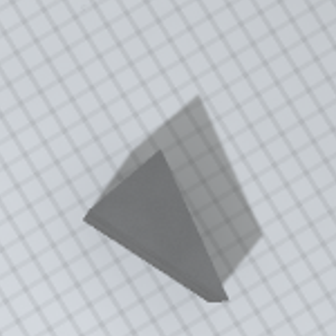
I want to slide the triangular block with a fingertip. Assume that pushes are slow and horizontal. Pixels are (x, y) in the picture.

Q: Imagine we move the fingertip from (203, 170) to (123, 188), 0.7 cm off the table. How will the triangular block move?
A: It slides, and turns counterclockwise by about 45° (seen from above).
